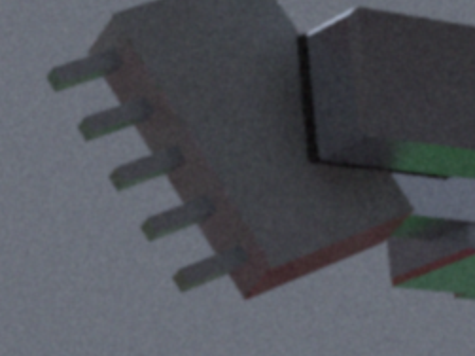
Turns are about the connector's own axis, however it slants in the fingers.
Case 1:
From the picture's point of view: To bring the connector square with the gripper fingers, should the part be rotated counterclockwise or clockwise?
Clockwise
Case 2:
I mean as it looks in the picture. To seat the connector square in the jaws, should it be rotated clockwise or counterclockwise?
Clockwise
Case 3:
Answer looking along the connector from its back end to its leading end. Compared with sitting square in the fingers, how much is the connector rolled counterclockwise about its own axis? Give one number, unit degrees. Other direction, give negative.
-16
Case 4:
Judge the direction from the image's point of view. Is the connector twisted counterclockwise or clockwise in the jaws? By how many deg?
16° counterclockwise
